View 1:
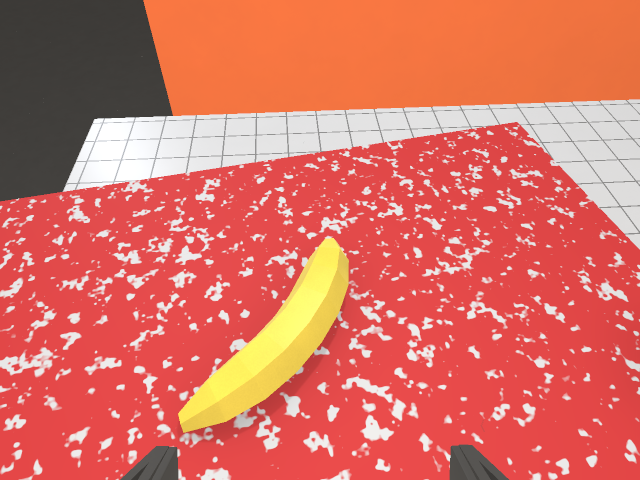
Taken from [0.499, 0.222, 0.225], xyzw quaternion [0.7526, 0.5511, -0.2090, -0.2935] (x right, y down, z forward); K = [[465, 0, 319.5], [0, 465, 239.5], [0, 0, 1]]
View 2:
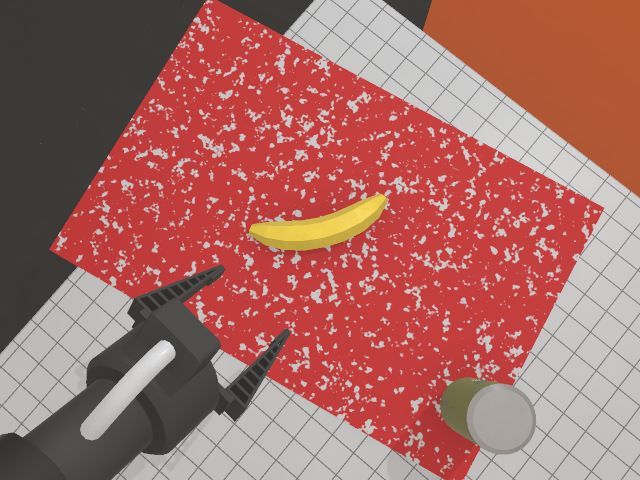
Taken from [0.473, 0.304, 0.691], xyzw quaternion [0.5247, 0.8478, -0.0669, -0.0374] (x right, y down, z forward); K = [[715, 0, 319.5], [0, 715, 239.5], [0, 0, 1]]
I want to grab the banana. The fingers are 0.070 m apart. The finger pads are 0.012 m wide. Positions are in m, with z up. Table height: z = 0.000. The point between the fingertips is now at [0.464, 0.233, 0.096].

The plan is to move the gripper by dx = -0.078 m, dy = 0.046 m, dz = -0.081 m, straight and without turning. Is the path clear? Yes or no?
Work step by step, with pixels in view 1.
Path of the gripper's tip: [314, 467] to [355, 332]
Height above the table: 0.096 m to 0.015 m
After 0.100 m, a finger hits the banana at [271, 359].
Answer: No

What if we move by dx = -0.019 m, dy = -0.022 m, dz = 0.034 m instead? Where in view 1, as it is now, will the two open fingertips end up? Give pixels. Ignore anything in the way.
[33, 367] and [352, 366]
